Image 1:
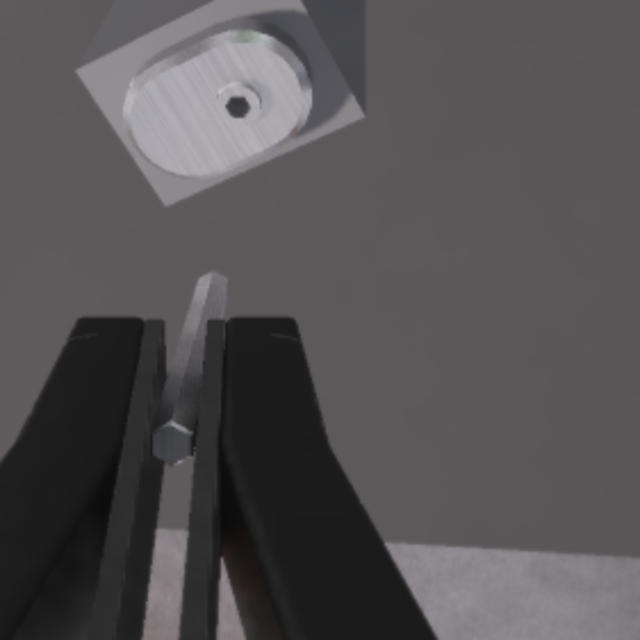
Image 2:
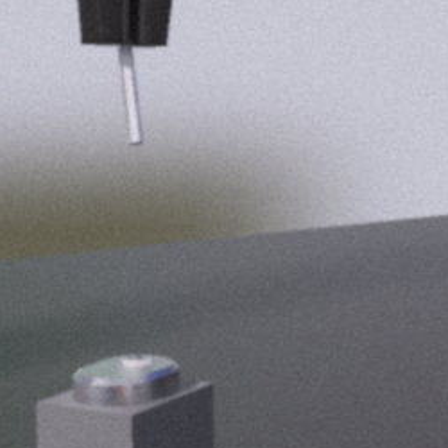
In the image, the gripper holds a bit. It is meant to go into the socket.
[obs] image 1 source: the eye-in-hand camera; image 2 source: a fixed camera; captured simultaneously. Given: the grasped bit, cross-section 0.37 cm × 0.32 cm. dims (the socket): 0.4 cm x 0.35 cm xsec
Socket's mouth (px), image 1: [238, 107]
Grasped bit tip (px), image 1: [213, 286]
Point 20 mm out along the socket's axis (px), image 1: [223, 169]
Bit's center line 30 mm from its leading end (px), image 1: [185, 394]
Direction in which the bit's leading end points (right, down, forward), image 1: [0.03, -0.20, 0.98]
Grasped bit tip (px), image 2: [136, 143]
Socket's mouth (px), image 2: [136, 357]
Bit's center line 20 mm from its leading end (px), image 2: [127, 65]
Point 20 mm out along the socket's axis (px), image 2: [135, 278]
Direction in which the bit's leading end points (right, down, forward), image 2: [0.13, 0.98, -0.16]
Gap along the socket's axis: 52.9 mm
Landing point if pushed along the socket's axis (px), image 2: [139, 353]
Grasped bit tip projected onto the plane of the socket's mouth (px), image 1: [255, 87]
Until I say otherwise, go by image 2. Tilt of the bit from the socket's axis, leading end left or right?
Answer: Right
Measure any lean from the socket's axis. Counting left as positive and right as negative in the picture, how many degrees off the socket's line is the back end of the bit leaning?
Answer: 6°
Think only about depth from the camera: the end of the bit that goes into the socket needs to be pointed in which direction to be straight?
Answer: Away from the camera
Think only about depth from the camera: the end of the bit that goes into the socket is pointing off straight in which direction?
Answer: Toward the camera
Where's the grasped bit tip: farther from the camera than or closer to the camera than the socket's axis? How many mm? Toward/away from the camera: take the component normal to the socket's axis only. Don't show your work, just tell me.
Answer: Farther, 4.2 mm
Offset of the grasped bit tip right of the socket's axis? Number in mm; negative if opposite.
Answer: +0.8
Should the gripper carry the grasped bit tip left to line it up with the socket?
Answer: Yes
